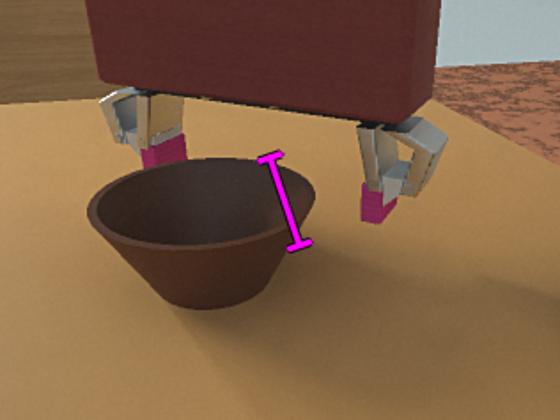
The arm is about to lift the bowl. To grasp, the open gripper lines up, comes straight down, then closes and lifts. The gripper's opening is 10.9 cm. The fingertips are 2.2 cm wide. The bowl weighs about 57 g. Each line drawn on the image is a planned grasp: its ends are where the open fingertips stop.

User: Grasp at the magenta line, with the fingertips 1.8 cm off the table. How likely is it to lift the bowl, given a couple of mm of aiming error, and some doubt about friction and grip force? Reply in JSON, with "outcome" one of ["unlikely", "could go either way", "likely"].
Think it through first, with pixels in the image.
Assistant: Open fingertips: [269, 157] and [299, 245]
Way in: a finger hits the bowl at [309, 209].
Answer: {"outcome": "unlikely"}
